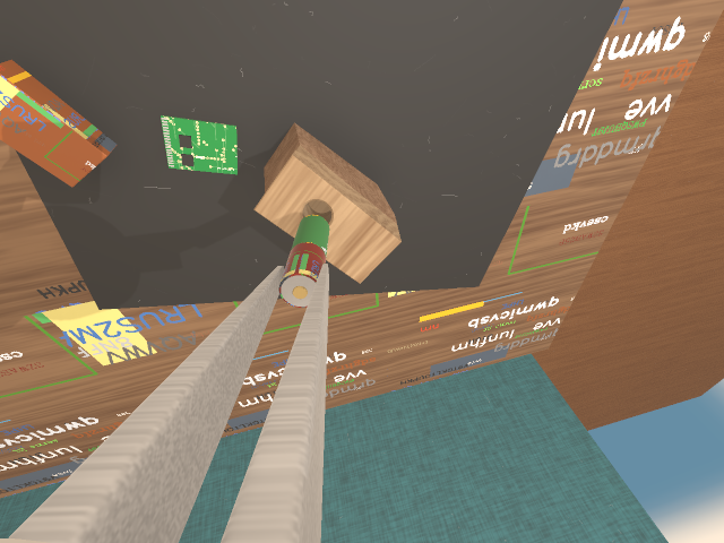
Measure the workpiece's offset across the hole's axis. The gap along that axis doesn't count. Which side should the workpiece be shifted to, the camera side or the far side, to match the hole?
The camera side, 2.1 mm.
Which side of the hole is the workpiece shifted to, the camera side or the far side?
The far side, 2.1 mm.
